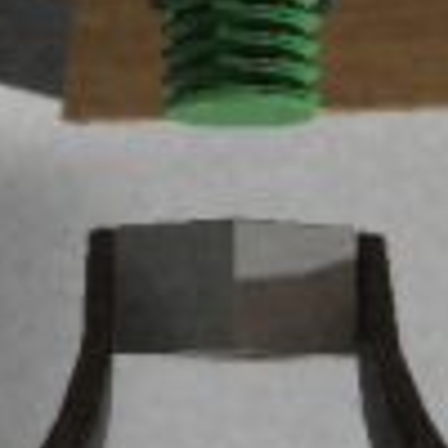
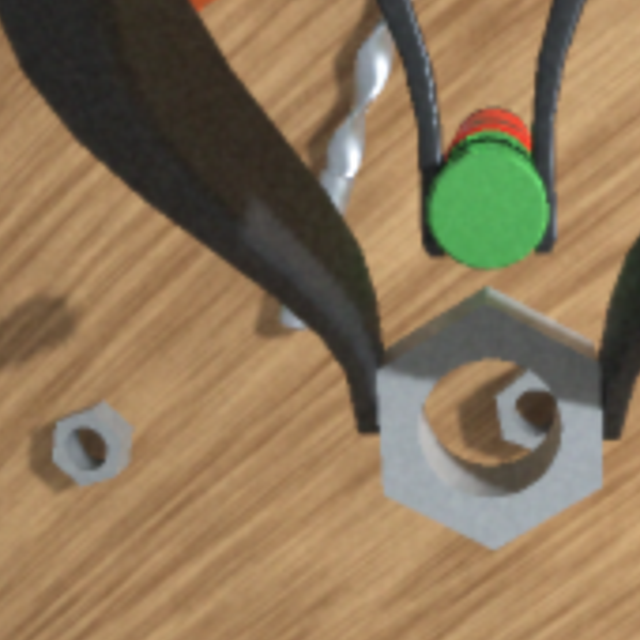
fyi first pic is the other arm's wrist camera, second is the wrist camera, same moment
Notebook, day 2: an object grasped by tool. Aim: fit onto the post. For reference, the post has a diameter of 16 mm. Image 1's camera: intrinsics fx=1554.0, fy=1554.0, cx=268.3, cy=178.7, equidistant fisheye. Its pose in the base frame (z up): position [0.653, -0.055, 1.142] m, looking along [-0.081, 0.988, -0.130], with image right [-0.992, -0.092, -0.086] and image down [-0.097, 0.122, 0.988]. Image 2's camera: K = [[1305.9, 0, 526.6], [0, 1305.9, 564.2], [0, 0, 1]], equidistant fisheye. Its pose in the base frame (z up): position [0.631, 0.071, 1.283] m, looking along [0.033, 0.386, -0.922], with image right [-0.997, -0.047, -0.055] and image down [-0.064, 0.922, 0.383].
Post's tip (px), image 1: [239, 116]
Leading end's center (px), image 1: [236, 234]
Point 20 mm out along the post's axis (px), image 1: [237, 323]
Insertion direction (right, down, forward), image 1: [0.01, -0.99, 0.13]
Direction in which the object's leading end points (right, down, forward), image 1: [0.01, -0.99, 0.15]
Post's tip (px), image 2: [487, 212]
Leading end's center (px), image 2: [490, 401]
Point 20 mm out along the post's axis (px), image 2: [485, 232]
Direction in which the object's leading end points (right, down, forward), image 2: [-0.02, -0.36, 0.93]
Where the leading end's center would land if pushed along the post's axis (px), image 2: [491, 383]
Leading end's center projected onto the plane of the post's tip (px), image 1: [237, 151]

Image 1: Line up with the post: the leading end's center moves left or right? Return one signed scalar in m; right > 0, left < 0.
0.000

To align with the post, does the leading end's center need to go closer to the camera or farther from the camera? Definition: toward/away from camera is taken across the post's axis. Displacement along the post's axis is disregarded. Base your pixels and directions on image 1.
Closer

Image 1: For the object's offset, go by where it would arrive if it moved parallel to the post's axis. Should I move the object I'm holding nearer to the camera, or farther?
I should move it nearer.

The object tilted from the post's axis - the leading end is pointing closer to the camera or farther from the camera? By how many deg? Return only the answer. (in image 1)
Farther, 1 degree

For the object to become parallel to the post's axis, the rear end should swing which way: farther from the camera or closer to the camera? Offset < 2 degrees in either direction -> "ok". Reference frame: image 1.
ok

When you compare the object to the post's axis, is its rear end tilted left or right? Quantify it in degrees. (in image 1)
0 degrees

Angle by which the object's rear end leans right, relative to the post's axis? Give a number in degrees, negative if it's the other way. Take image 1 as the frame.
0
